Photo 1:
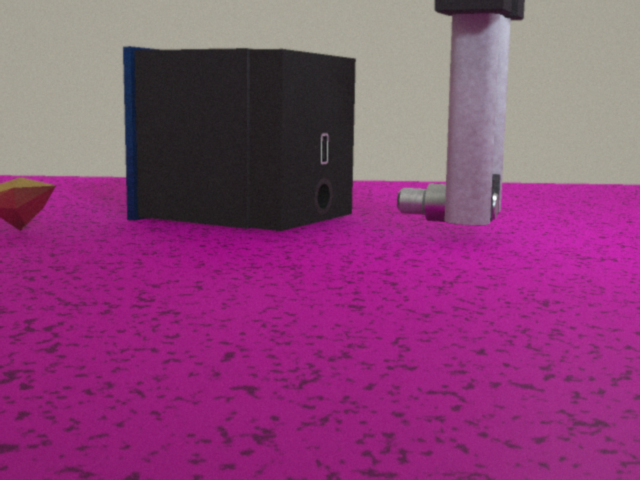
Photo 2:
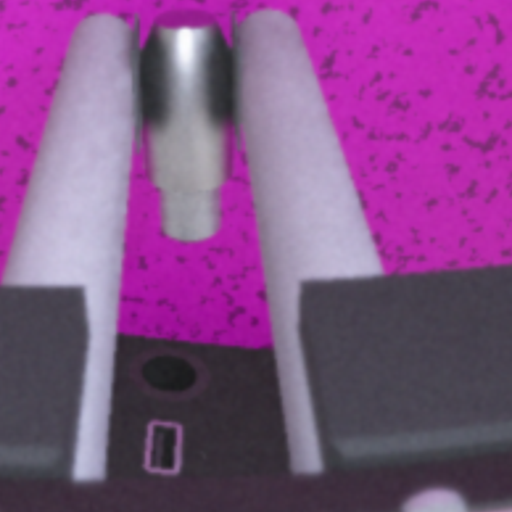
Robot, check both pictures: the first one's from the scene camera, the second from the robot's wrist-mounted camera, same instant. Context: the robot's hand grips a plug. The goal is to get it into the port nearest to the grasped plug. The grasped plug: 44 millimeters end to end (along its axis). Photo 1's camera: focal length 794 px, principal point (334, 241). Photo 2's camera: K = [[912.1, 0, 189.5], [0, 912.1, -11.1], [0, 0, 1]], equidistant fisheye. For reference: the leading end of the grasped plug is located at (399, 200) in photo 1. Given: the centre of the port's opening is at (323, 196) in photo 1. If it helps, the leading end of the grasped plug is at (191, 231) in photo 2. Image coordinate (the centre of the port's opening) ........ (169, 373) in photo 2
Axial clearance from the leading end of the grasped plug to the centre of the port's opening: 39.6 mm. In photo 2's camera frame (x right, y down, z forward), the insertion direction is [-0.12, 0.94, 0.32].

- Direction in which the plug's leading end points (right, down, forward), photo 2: [0.02, 0.95, 0.31]
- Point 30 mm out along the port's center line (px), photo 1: (380, 200)
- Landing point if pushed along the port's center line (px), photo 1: (323, 194)
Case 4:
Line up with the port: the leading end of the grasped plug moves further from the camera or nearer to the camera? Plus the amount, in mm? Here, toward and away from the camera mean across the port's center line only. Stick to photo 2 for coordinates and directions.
0.9 mm further
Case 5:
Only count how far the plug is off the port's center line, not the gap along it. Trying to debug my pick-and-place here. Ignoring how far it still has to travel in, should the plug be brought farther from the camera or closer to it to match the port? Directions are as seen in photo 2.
Farther
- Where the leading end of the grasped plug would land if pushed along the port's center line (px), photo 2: (169, 376)
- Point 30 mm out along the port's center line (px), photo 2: (185, 267)
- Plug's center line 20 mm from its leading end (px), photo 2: (188, 142)
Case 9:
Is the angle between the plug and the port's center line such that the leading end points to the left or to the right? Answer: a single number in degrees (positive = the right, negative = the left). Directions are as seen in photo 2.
8
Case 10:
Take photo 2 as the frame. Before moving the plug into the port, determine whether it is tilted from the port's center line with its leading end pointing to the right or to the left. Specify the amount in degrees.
8° right
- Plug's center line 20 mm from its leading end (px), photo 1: (442, 203)
